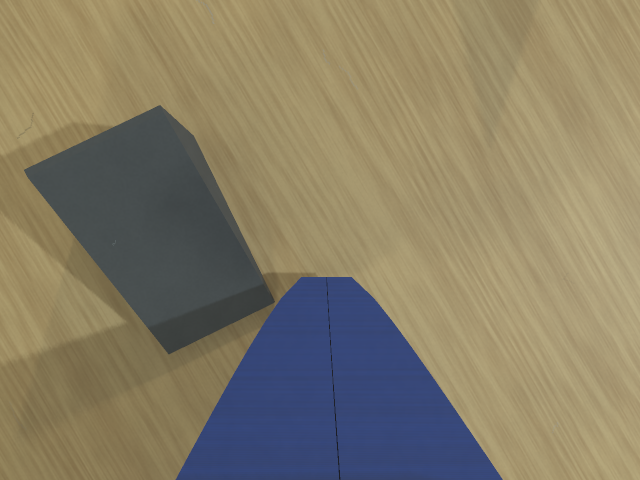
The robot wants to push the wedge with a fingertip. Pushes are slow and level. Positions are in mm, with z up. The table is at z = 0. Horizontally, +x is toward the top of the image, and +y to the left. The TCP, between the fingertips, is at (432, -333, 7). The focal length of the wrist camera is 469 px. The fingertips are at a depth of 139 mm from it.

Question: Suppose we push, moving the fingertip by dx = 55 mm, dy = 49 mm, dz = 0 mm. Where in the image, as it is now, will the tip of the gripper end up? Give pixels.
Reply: (158, 101)

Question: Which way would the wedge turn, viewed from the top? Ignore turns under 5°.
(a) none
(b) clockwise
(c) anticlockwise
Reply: c
